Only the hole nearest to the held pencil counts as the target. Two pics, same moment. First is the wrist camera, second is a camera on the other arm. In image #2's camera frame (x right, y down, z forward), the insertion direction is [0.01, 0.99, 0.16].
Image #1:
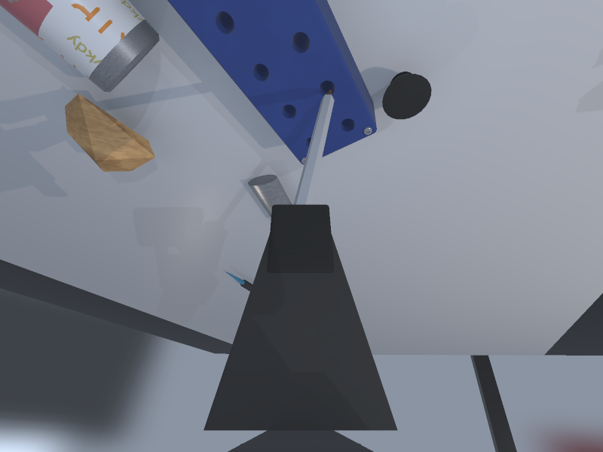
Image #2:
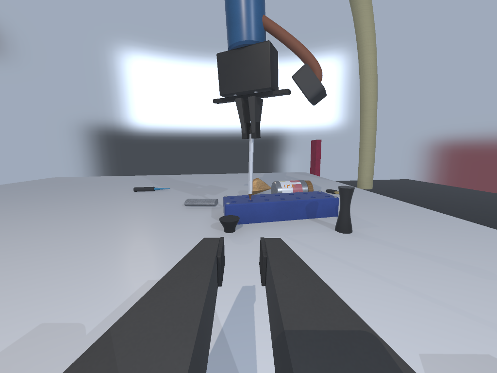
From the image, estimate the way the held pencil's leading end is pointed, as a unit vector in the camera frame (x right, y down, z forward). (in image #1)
[0.19, -0.80, 0.57]
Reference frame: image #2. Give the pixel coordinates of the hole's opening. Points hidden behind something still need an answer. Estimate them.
(250, 200)
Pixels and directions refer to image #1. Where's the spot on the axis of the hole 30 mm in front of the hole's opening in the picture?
(325, 116)
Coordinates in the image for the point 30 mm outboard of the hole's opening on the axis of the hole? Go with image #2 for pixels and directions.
(250, 183)
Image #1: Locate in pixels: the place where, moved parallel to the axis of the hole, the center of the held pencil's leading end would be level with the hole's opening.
(330, 89)
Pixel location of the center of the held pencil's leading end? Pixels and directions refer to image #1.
(330, 90)
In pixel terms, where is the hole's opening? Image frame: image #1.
(326, 88)
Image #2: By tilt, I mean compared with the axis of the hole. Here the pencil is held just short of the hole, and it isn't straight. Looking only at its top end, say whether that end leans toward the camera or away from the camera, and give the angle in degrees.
Away from the camera, 5.1°
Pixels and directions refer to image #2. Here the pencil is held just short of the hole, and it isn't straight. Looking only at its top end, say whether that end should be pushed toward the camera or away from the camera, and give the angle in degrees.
Toward the camera, 5.1°
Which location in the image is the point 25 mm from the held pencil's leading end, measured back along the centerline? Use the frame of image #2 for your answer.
(250, 185)
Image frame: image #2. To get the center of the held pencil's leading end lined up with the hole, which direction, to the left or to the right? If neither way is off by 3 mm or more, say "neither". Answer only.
neither
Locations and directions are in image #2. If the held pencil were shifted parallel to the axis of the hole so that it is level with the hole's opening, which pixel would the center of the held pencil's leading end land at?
(250, 201)
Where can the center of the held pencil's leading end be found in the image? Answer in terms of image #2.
(250, 200)
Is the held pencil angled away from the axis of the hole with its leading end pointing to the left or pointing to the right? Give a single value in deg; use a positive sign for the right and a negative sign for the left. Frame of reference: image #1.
5.5
